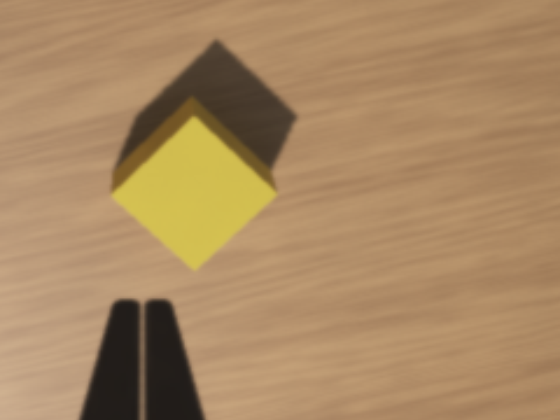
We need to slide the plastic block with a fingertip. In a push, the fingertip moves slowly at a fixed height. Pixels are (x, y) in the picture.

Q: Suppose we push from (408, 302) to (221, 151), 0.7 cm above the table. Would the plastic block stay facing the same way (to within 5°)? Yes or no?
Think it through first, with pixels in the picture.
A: In the picture, it goes mostly left.
The center of mass is at (193, 183).
The push's line passes above the center of mass.
Pushing left, above the center of mass, turns it counterclockwise.
Answer: No
